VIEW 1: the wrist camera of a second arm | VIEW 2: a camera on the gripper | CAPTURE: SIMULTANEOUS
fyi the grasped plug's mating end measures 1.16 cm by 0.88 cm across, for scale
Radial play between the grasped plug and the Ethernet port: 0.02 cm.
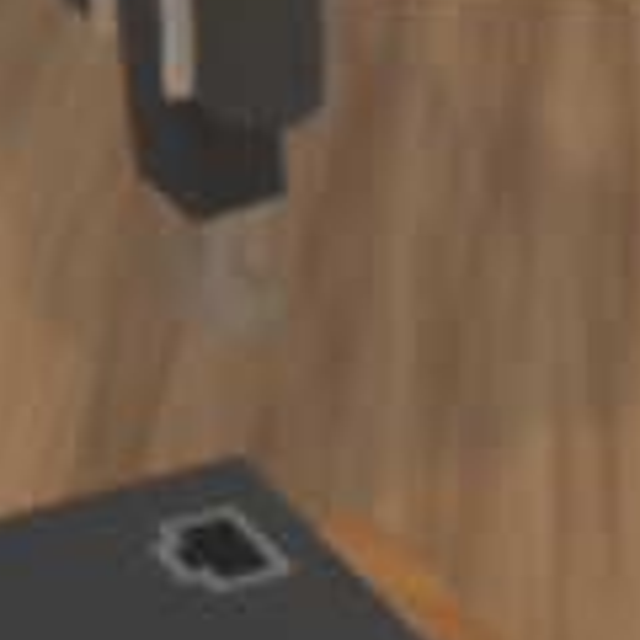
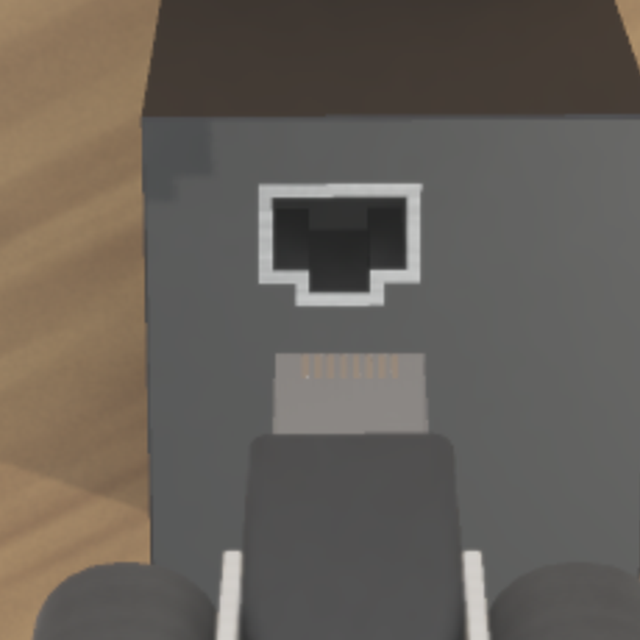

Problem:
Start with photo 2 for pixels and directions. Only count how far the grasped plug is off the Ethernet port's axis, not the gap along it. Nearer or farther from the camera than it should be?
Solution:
farther

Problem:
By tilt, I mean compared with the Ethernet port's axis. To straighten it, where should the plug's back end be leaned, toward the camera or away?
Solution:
It should be leaned toward the camera.

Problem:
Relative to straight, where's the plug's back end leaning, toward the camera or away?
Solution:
It's leaning away from the camera.

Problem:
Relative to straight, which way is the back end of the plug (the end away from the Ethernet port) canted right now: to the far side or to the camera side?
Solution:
Far side
